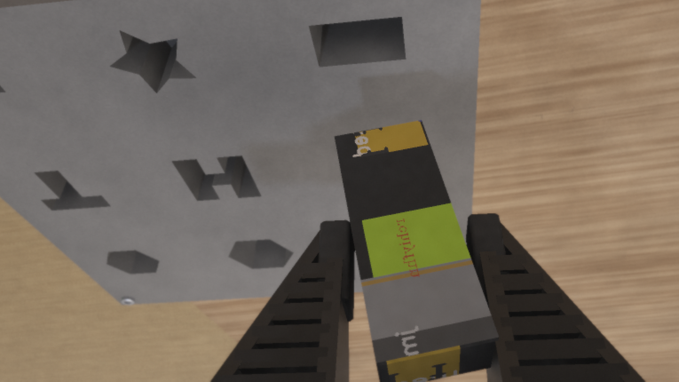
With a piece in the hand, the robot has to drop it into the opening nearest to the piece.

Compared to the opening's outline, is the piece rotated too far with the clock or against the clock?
with
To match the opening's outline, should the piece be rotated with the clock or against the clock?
against
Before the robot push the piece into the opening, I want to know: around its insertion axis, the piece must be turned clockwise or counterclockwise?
Counterclockwise
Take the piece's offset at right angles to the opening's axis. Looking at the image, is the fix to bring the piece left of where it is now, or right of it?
The fix is to bring it left.
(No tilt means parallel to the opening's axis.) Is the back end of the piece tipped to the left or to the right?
right
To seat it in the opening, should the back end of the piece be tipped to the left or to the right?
left
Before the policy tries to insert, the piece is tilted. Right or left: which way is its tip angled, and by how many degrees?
Left, 9.6 degrees
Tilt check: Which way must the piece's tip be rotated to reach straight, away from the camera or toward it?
The tip must be rotated 6.4° toward the camera.
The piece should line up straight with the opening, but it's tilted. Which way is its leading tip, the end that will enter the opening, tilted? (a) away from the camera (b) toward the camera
a
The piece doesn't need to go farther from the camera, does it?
No, it doesn't.
